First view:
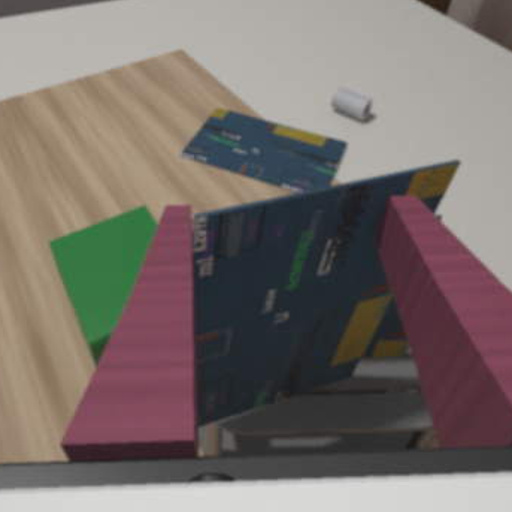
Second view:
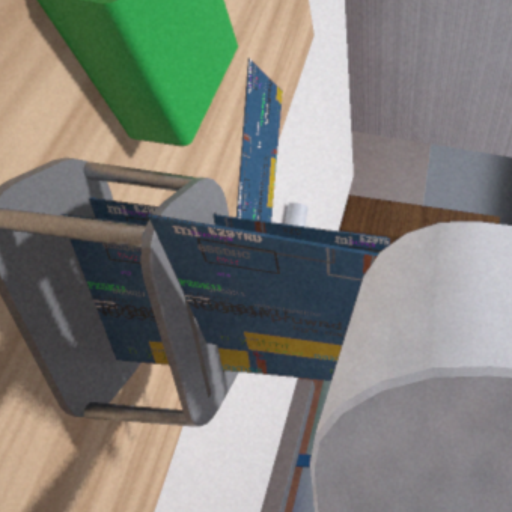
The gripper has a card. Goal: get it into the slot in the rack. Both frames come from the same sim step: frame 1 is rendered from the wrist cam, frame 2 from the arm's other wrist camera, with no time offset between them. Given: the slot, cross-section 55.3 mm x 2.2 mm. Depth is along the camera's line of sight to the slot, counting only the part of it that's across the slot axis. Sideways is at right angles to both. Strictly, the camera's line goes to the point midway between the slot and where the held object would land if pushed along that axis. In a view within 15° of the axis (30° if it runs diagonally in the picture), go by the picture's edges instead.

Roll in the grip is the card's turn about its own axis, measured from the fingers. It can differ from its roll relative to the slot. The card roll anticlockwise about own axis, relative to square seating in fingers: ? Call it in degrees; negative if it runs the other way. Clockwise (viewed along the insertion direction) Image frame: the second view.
17
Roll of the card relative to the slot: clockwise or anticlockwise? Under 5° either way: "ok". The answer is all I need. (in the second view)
anticlockwise
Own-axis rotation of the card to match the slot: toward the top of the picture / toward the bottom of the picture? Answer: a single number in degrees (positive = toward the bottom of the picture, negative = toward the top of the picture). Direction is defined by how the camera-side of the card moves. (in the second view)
-17
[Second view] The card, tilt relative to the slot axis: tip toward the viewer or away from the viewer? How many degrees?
2° toward
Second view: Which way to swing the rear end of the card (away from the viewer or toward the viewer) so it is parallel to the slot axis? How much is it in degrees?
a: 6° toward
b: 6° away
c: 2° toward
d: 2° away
c
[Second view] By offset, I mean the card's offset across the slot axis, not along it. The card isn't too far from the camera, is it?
No, it isn't.
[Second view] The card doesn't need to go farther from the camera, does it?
Yes, it does.
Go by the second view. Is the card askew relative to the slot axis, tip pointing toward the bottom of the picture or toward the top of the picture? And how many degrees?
2° up
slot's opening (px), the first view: (327, 391)
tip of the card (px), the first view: (270, 402)
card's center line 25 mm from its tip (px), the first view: (283, 358)
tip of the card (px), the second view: (182, 290)
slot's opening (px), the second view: (194, 331)
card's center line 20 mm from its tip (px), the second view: (262, 302)
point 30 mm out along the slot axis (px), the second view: (301, 343)
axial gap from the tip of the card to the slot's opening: 2 mm
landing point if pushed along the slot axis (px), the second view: (176, 289)
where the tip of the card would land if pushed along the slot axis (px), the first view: (269, 404)
